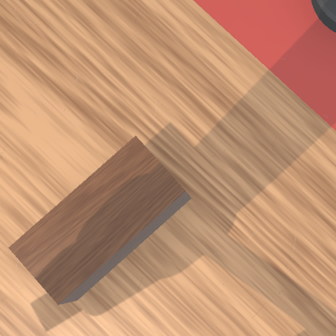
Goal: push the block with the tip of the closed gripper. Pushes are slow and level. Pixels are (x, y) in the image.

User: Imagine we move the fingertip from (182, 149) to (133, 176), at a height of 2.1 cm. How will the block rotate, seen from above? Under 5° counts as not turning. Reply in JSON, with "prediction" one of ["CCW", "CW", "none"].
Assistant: {"prediction": "CCW"}
